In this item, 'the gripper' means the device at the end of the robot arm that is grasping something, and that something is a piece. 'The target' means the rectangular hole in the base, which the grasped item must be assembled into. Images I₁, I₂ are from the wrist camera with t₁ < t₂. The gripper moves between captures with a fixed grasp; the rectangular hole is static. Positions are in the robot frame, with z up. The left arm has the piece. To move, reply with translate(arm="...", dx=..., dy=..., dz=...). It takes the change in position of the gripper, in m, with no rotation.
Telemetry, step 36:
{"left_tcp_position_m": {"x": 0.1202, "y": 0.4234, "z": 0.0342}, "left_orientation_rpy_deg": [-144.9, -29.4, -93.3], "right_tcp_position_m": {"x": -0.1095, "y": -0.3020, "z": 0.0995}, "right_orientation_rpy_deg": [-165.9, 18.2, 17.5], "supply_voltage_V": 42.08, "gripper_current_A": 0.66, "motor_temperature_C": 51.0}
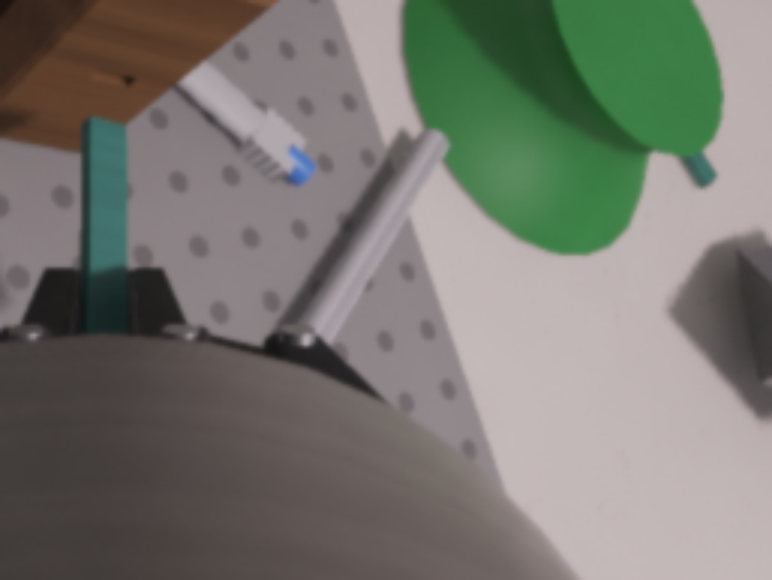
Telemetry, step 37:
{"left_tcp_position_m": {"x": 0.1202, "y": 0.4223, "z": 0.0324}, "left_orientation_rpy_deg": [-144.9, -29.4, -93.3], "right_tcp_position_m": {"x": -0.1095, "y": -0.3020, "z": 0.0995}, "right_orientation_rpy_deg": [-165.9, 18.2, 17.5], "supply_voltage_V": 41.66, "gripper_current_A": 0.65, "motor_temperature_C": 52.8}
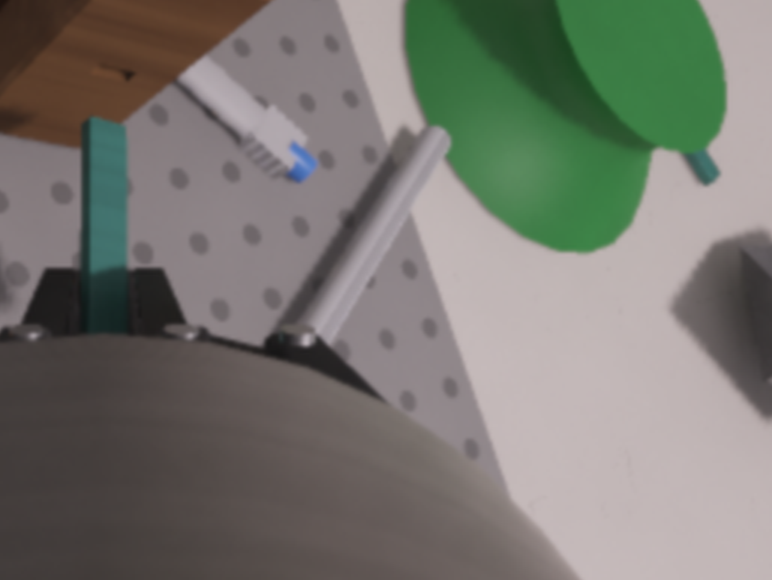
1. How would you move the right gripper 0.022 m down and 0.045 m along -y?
translate(arm="right", dx=0.0000, dy=-0.0450, dz=-0.0220)
